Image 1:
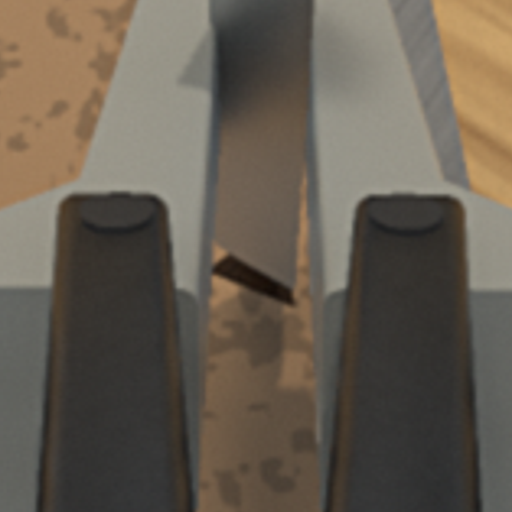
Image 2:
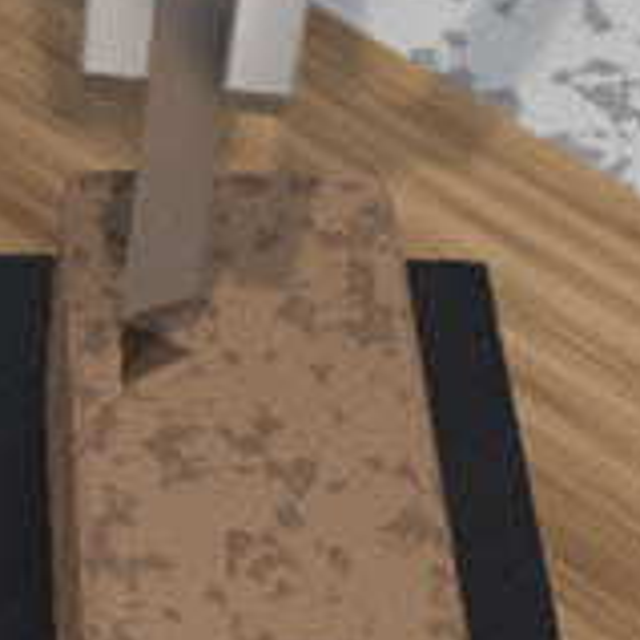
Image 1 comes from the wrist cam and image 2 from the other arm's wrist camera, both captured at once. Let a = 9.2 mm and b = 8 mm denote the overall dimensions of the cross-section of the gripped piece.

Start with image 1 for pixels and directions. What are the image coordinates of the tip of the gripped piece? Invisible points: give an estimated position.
(268,247)
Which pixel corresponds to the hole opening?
(260,263)
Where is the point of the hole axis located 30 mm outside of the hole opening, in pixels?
(266,156)
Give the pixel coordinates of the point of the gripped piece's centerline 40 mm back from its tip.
(274,63)
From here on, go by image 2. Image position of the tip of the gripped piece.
(146,293)
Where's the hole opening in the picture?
(145,351)
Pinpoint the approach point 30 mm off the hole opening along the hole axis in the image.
(170,148)
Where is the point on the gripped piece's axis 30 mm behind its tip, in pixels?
(173,91)
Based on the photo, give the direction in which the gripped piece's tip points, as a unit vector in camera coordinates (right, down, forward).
[-0.03, 0.58, 0.81]
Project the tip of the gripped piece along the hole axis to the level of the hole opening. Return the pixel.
(140,344)
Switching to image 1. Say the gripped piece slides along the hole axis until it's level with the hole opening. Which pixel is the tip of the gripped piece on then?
(266,273)
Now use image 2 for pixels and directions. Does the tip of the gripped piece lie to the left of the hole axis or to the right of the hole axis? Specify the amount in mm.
left, 0.7 mm
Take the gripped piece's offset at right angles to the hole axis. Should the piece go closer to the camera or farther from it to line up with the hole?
Closer
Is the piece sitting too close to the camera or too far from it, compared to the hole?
Too far
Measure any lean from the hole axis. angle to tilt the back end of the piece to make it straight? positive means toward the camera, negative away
-3°
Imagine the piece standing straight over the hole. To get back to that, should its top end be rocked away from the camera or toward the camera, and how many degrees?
Away from the camera, 3 degrees.
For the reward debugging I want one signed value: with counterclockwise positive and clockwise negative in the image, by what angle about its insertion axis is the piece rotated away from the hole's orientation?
-8°
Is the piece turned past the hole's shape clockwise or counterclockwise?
clockwise
